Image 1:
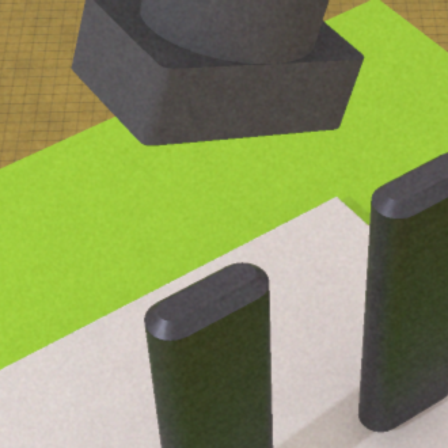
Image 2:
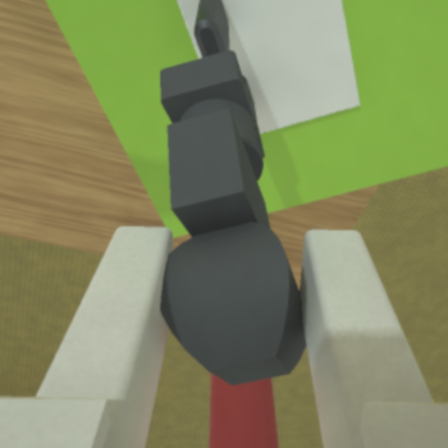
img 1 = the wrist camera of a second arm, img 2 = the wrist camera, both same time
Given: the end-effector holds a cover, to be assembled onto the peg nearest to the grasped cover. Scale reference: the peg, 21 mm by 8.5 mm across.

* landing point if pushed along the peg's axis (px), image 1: (220, 283)
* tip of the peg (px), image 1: (206, 291)
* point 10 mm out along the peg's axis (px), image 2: (212, 62)
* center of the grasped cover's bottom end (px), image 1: (208, 99)
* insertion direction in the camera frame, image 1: [0.01, 0.62, 0.79]
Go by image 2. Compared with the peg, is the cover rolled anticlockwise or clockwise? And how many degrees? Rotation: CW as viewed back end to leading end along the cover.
clockwise, 2.0°
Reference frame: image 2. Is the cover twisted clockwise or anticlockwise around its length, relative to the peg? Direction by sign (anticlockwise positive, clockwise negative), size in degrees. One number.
-2.0
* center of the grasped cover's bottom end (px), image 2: (213, 102)
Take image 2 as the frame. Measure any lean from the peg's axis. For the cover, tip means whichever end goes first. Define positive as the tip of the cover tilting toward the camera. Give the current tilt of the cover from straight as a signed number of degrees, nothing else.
19.7
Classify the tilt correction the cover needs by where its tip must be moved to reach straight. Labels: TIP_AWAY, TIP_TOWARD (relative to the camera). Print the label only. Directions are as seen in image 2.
TIP_AWAY
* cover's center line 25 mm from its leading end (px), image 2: (224, 178)
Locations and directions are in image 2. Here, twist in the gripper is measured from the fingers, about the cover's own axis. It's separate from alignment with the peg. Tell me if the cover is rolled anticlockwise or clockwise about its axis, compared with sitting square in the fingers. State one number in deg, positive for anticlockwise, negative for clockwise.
13.9
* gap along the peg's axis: 34.5 mm
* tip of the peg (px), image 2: (212, 52)
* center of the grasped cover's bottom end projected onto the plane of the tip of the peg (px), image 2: (215, 59)
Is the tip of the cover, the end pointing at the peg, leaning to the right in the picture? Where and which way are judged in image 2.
No
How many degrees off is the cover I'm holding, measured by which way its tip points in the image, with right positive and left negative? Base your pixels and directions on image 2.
-7.4°
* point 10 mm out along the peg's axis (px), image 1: (203, 243)
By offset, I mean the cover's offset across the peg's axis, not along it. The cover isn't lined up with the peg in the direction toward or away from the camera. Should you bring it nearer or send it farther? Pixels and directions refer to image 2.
Nearer
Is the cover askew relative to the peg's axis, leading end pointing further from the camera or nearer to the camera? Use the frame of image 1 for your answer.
nearer
